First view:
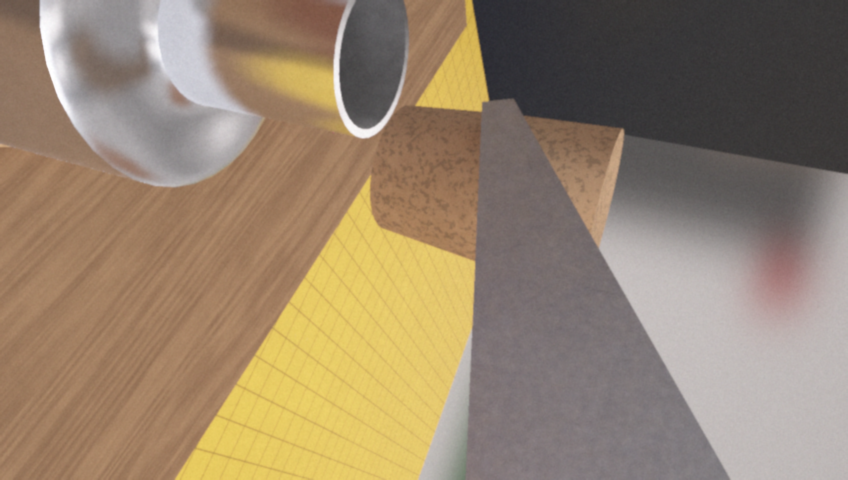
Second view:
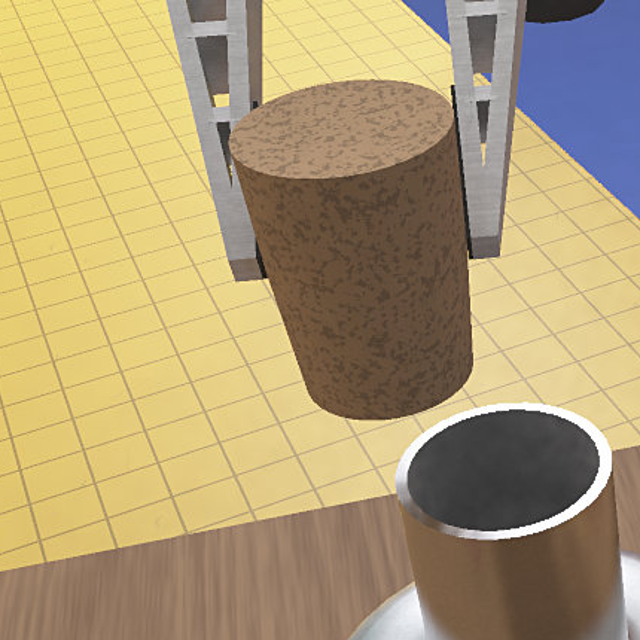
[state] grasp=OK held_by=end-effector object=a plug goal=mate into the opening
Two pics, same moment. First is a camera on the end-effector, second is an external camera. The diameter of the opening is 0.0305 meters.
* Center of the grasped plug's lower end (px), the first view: [399, 168]
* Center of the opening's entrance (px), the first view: [375, 58]
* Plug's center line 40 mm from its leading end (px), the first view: [587, 209]
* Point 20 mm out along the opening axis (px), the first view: [462, 72]
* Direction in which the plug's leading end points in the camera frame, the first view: [-0.91, -0.24, 0.33]
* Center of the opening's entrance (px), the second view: [503, 467]
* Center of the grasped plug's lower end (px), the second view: [390, 370]
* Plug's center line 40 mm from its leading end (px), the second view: [345, 143]
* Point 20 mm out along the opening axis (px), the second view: [488, 362]
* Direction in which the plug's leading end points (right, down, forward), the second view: [0.05, 0.81, 0.59]
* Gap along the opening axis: 10.9 mm
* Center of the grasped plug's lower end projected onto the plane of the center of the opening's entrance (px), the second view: [401, 425]
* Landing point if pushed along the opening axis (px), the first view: [354, 158]
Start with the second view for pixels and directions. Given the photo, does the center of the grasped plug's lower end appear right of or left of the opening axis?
Left
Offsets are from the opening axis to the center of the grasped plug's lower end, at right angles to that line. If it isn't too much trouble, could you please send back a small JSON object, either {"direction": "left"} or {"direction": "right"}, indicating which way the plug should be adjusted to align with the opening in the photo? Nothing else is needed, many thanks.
{"direction": "right"}
